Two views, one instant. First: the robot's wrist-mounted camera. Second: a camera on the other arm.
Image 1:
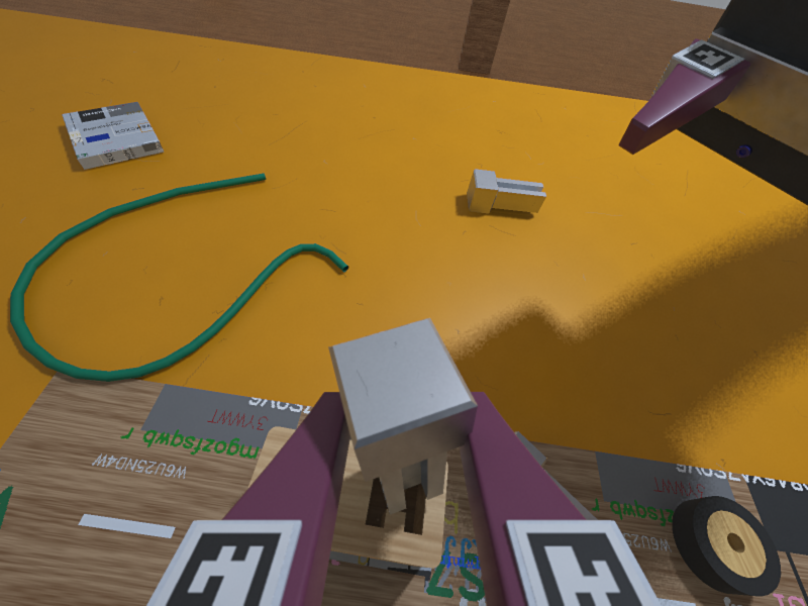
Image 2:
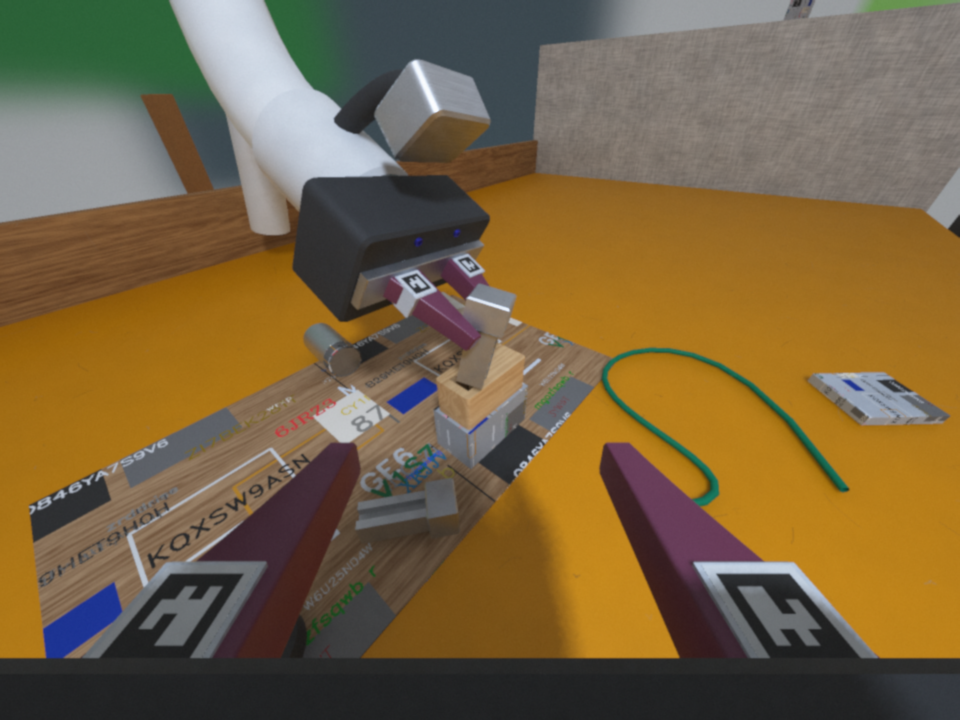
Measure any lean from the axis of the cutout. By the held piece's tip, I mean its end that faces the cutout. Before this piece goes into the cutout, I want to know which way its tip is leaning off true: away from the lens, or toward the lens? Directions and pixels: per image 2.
Toward the lens
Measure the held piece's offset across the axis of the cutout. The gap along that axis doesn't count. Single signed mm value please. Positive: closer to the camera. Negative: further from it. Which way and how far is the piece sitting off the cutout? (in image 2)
5
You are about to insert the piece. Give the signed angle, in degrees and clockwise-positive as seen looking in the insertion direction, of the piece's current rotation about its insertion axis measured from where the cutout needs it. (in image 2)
-27°
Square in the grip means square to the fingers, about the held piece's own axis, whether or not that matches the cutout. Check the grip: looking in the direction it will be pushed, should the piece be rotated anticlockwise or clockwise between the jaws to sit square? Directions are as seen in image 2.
It should be rotated clockwise between the jaws.
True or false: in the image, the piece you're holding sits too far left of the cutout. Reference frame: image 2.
False
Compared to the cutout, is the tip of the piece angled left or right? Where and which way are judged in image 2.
Left.
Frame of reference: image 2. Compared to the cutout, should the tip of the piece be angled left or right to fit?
Right.
